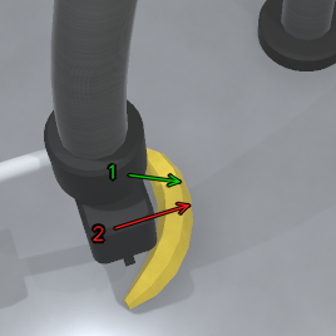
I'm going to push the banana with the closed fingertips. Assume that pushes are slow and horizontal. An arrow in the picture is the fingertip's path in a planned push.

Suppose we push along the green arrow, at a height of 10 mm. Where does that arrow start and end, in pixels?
From (129, 175) to (179, 181)

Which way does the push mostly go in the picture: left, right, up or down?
right

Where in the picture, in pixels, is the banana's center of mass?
(165, 221)

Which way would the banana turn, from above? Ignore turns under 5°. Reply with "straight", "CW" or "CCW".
CW
